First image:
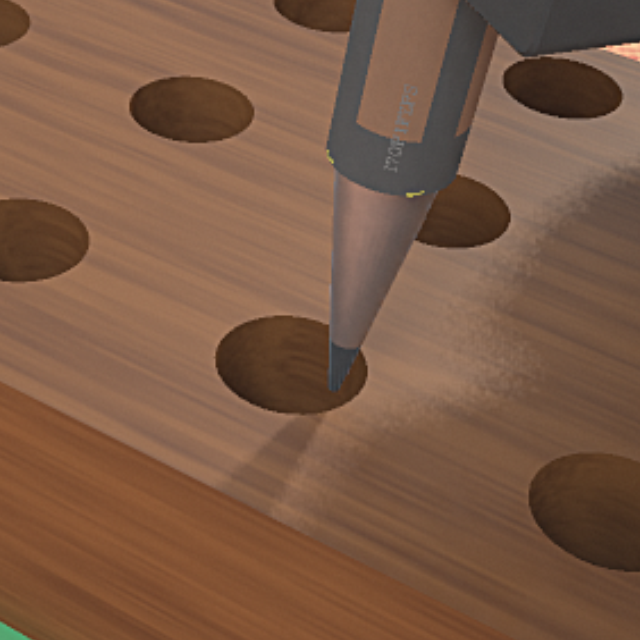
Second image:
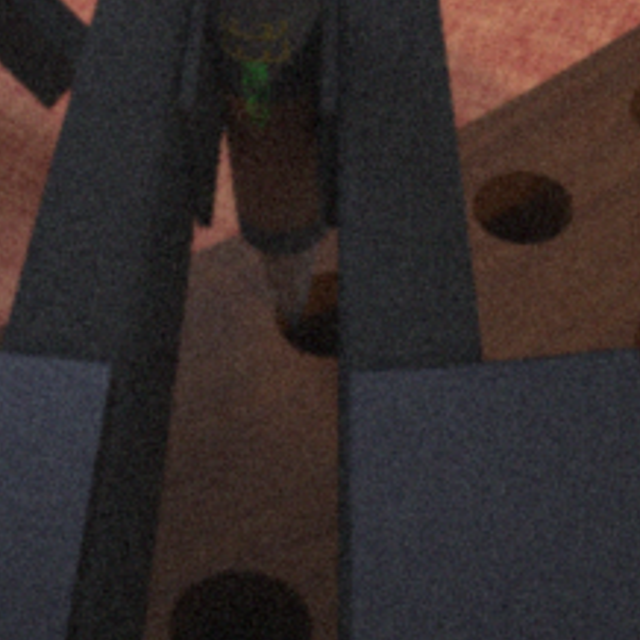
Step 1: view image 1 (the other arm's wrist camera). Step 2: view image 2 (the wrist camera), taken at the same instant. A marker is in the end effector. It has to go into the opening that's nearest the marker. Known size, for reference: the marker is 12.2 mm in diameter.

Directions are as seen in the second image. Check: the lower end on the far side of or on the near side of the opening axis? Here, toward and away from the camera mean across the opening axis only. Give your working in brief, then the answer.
The second image: lower end at (294, 325), opening at (331, 313)
The first image: lower end at (333, 387), opening at (291, 363)
Let g be the gap along the axis, d the offset away from the second image's camera, and s the offset to the right in the second image
s ≈ -5.4 mm
In the second image it looks -1.9 mm out along the axis: 0.57 g + 0.82 d + 0.02 s = -1.9
In the first image it looks -1.9 mm out along the axis: 0.78 g - 0.34 d + 0.52 s = -1.9
Solving: g = 0.2 mm, d = -2.3 mm
Answer: Near side

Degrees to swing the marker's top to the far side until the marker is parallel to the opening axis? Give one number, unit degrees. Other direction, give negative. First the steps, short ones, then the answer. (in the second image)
If it were straight, the marker would be seen about 34° from end-on
It's seen about 32° from end-on
Its top leans 34 - 32 = 2° to the near side, so its lower end points to the far side
Answer: 2

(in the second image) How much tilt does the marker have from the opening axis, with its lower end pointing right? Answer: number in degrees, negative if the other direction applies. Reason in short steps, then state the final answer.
Lower end at (294, 325)
50 mm back along its center line: (274, 105)
If it were straight, that would be at (287, 95)
The difference has a component of 12.9 px left
At about 8.53 px/mm, that's 12.9 / 8.53 = 1.5 mm
Its top leans asin(1.5 / 50) = 2° that way, so its lower end points right
Answer: 2

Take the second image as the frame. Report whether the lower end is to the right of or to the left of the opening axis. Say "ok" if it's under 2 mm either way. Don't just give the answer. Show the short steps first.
Lower end at (294, 325), opening at (331, 313)
Gap along the axis ≈ 0.2 mm
Pushed straight in, it lands at (294, 326)
Its miss has a component of 37.2 px left
Scale that way ≈ 6.83 px/mm
Offset = 37.2 / 6.83 = 5.4 mm
Answer: Left
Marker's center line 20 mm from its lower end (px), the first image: (374, 227)
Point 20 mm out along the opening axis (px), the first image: (316, 201)
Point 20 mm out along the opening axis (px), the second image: (332, 235)
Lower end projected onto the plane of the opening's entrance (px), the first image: (333, 389)

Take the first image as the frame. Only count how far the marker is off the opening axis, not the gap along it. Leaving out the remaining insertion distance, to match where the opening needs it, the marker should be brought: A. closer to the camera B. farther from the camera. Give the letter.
B

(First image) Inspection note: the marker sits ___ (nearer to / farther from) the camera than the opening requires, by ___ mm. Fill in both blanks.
Nearer to, 3.2 mm
